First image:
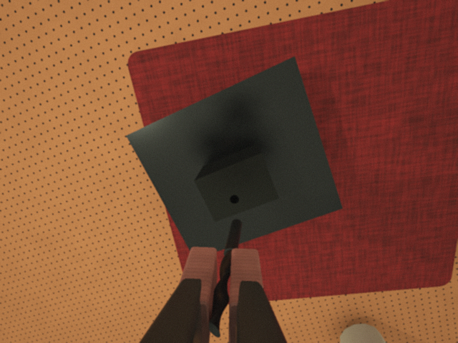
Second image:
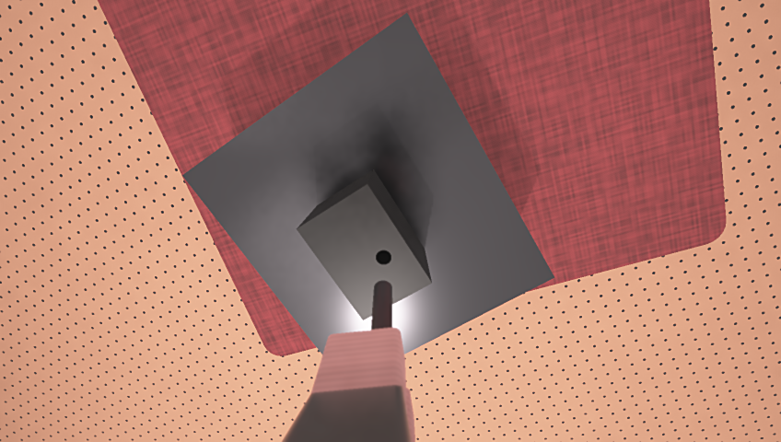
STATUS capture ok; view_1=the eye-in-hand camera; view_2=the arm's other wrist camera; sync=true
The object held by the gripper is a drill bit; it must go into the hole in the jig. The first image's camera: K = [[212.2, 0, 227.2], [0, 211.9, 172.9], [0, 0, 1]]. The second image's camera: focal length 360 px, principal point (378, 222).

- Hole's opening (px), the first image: (234, 199)

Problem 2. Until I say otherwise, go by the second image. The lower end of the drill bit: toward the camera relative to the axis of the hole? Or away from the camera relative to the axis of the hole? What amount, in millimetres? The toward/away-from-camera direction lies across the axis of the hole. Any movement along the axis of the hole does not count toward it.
Toward, 2.1 mm

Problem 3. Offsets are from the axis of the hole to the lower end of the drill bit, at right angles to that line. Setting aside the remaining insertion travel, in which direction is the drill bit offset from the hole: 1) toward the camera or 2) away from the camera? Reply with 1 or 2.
1

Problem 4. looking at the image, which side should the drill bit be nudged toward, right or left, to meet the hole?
left
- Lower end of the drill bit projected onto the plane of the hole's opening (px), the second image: (385, 252)
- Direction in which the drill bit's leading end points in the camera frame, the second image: [0.03, -0.38, 0.92]
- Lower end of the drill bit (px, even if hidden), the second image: (383, 287)
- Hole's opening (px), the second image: (383, 257)
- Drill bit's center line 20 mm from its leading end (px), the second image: (381, 328)
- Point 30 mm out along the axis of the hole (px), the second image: (380, 292)
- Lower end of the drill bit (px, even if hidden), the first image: (236, 223)

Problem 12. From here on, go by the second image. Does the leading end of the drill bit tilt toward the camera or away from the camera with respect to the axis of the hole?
Toward

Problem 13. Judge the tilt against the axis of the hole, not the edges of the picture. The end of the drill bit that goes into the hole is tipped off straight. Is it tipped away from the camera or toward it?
toward
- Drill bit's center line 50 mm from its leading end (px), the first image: (220, 300)
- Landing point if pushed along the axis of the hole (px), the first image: (237, 201)
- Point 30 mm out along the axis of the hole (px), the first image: (233, 221)

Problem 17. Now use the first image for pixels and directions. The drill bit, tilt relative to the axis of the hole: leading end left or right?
Right

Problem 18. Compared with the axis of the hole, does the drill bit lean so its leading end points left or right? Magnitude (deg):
Right, 6°
